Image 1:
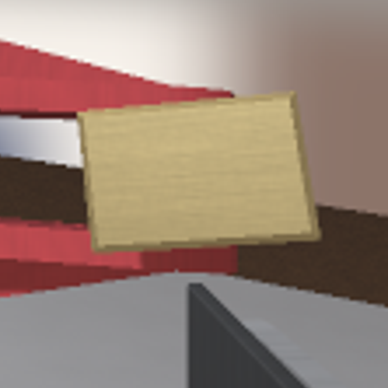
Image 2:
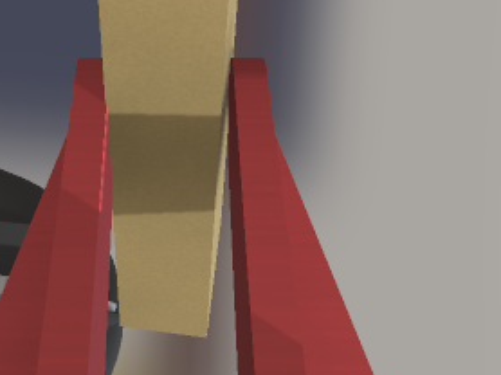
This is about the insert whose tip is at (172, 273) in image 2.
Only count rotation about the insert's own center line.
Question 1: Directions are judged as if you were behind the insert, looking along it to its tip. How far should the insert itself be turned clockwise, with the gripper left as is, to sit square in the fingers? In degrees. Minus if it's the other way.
-7.9
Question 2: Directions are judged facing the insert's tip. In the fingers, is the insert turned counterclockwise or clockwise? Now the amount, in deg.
Counterclockwise, 7.9 deg
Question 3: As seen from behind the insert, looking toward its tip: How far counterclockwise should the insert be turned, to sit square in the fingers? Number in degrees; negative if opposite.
7.9
